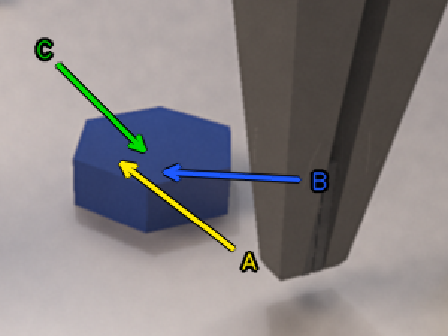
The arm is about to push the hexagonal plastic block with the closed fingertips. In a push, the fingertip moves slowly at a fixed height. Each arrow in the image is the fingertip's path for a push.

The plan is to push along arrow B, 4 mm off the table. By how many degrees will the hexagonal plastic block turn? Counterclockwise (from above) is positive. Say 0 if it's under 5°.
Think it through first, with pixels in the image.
The push goes from (298, 179) to (166, 172).
In the image, it goes mostly left.
The center of mass is at (153, 164). Projected to the push's height, it's at (153, 171).
The push's line passes through the center of mass.
Pushing left, through the center of mass, slides it with almost no turn.
Answer: 0
